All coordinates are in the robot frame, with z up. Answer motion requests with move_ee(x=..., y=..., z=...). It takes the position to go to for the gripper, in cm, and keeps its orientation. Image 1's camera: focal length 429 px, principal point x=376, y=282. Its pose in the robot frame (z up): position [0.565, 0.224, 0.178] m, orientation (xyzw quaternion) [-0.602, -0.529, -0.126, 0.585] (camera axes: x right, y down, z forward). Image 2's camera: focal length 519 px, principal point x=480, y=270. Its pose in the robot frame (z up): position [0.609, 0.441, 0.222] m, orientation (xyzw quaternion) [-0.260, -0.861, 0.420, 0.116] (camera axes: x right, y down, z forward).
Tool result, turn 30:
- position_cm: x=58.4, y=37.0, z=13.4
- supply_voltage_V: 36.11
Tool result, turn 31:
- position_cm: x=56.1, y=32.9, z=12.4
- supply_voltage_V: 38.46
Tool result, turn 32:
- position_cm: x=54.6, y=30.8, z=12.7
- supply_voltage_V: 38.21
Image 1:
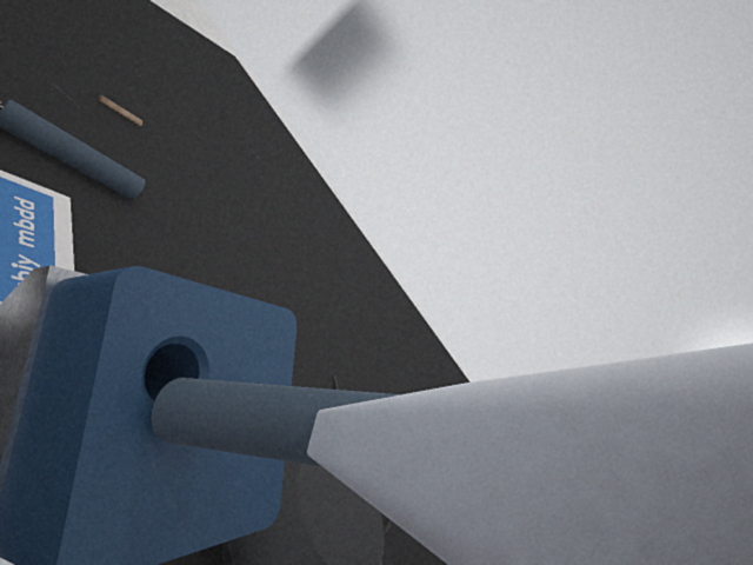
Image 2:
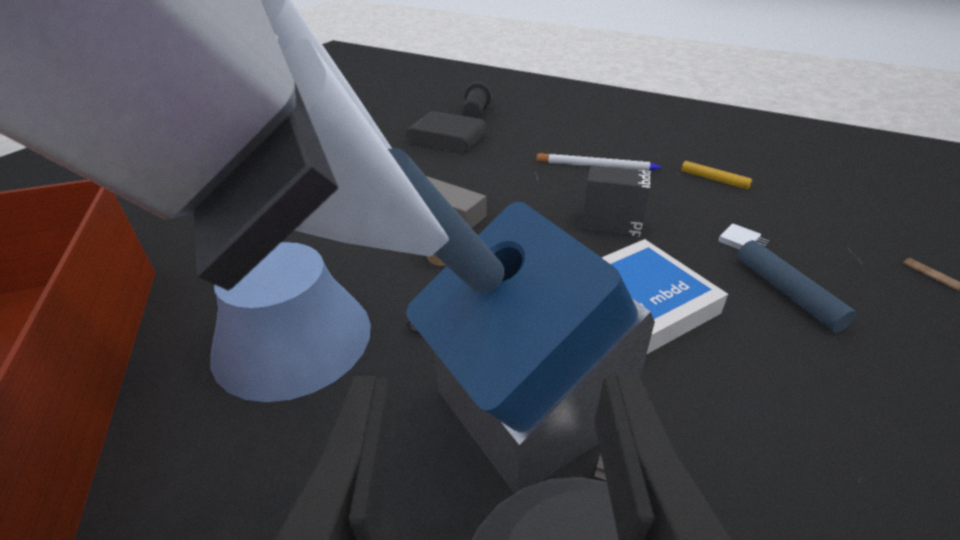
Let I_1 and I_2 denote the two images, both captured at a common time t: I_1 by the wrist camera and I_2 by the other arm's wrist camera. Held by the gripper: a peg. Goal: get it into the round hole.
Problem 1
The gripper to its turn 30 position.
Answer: move_ee(x=58.4, y=37.0, z=13.4)
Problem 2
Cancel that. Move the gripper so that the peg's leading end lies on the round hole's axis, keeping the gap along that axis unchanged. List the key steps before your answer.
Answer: Now at x=54.6, y=30.8, z=12.7
Move by x=-0.8, y=0.0, z=0.5
x: 54.6 - 0.8 = 53.8
y: 30.8 + 0.0 = 30.8
z: 12.7 + 0.5 = 13.2
=> move_ee(x=53.8, y=30.8, z=13.2)
